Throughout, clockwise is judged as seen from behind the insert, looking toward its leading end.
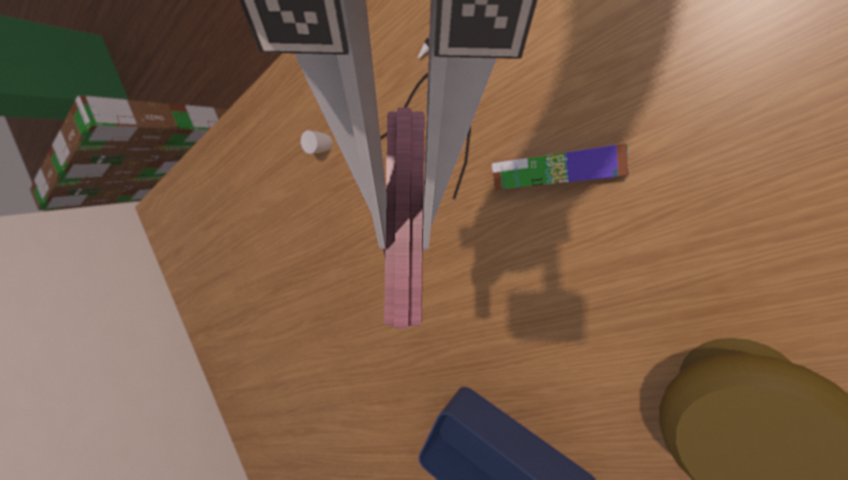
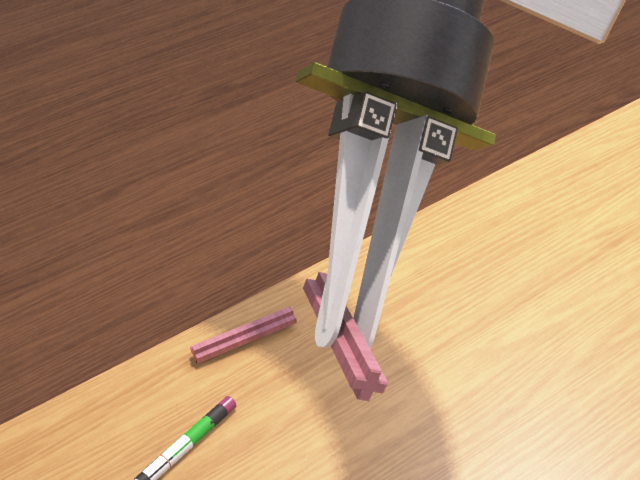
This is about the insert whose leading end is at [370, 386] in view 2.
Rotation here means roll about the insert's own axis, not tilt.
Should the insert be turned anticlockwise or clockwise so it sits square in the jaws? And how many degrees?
4.8° anticlockwise
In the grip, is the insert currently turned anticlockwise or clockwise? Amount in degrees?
4.8° clockwise
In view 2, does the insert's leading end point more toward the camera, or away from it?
Toward
